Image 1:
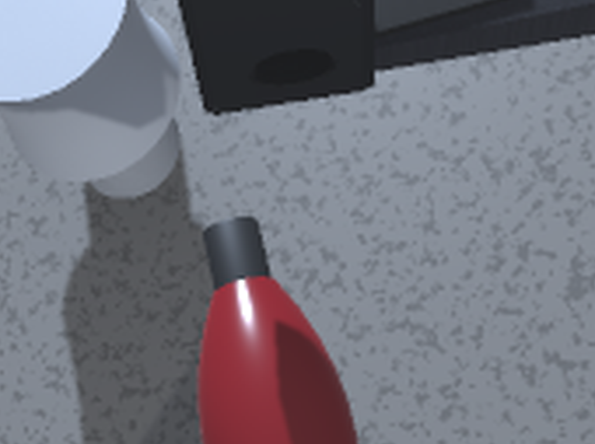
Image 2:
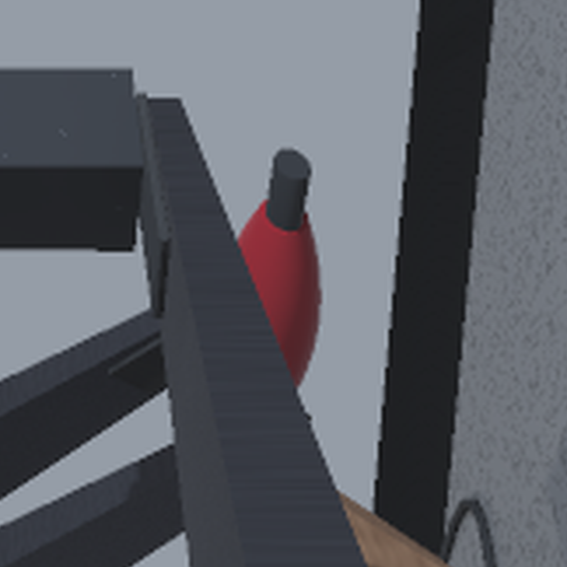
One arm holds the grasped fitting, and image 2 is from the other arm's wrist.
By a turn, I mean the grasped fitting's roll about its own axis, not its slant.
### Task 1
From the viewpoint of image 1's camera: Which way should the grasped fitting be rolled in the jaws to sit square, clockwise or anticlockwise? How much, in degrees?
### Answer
Clockwise, 1 degree

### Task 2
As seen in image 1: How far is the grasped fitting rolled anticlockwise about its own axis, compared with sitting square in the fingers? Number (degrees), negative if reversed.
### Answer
1

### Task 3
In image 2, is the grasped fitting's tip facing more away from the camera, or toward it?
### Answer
Toward

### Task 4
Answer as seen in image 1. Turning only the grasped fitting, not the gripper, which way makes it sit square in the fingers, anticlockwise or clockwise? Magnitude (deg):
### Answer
Clockwise, 1 degree

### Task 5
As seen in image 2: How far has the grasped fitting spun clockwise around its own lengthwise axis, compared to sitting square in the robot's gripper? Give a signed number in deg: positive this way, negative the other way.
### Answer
1
